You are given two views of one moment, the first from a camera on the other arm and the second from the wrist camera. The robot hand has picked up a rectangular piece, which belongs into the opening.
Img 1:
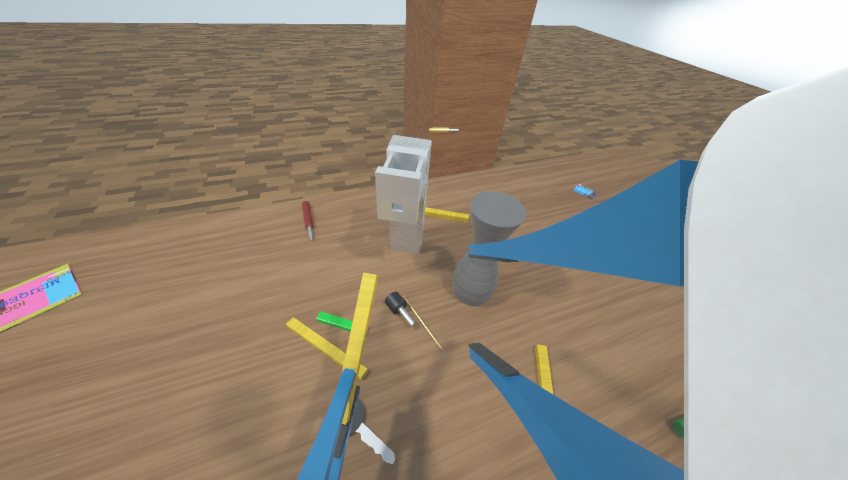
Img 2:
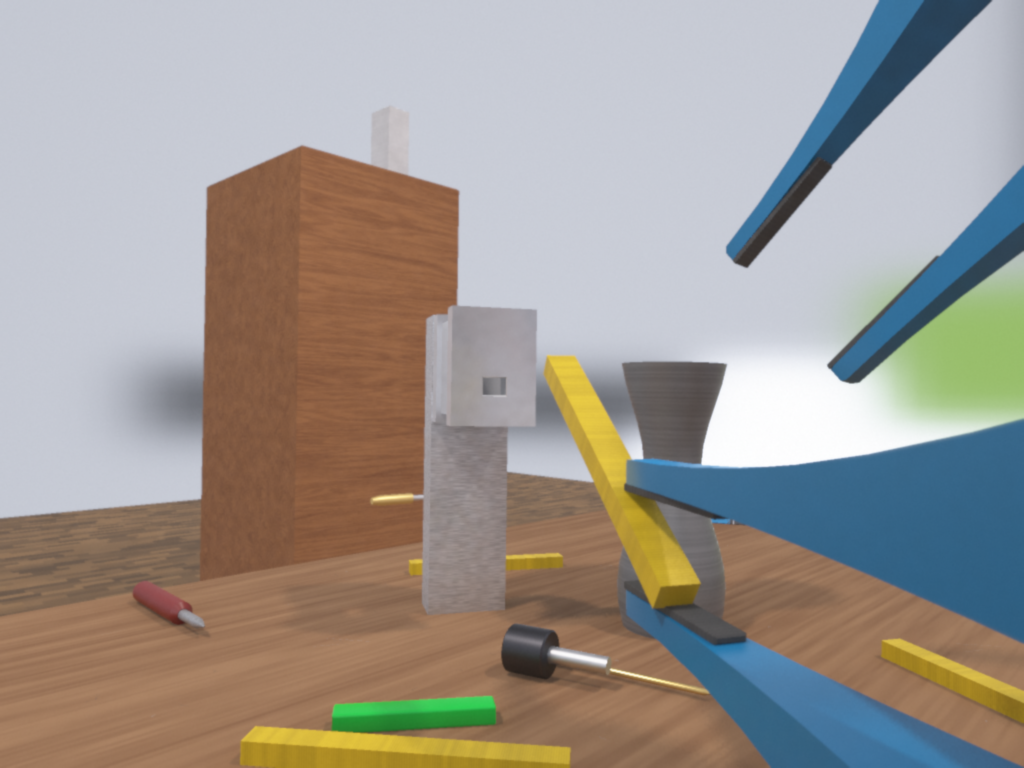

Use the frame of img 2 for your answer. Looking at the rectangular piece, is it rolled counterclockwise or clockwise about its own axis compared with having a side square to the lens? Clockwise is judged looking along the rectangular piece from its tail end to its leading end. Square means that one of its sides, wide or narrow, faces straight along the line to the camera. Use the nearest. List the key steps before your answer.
Across its leading end, its midline runs from (545, 364) to (572, 364)
Square to the camera, that would run from (545, 371) to (572, 358)
So it's rolled about 33° clockwise
Answer: Clockwise

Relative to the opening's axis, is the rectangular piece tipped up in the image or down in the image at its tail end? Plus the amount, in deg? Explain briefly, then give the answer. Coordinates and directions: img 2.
Leading end at (559, 364)
50 mm back along its center line: (623, 491)
If it were straight, that would be at (643, 356)
The difference has a component of 137.2 px down in the image
At about 4.97 px/mm, that's 137.2 / 4.97 = 27.6 mm
Its tail end leans asin(27.6 / 50) = 34° that way, so its leading end points up in the image
Answer: Down, 34°

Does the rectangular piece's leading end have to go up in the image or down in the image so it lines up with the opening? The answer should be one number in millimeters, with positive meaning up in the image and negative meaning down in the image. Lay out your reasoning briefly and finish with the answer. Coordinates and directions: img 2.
Leading end at (559, 364), opening at (494, 386)
Gap along the axis ≈ 68.0 mm
Pushed straight in, it lands at (495, 371)
Its miss has a component of 15.5 px up in the image
Scale that way ≈ 2.83 px/mm
Offset = 15.5 / 2.83 = 5.5 mm
Answer: -5.5

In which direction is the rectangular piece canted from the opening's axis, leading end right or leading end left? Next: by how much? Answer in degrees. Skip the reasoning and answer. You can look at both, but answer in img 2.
Right, 1°

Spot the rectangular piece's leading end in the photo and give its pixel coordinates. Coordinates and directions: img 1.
(371, 274)

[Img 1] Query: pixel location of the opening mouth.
(397, 207)

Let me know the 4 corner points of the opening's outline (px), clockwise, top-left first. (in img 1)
(391, 203), (402, 205), (402, 211), (391, 210)

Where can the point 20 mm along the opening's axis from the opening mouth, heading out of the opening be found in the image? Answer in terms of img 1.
(390, 225)

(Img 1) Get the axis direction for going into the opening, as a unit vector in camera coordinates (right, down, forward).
[0.16, -0.70, 0.70]

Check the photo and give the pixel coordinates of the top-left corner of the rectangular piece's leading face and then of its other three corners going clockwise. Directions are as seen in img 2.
(546, 355), (575, 355), (570, 373), (543, 373)

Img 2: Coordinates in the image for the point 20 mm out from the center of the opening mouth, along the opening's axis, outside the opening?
(509, 386)

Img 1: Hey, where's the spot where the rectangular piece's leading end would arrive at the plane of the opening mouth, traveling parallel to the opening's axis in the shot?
(397, 201)
